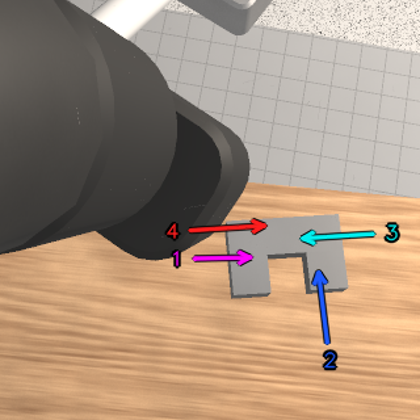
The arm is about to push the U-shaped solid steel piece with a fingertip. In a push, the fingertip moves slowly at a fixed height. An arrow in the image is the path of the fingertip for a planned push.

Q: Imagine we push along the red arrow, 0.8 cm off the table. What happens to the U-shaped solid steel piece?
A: It slides, and turns clockwise by about 25° (seen from above).
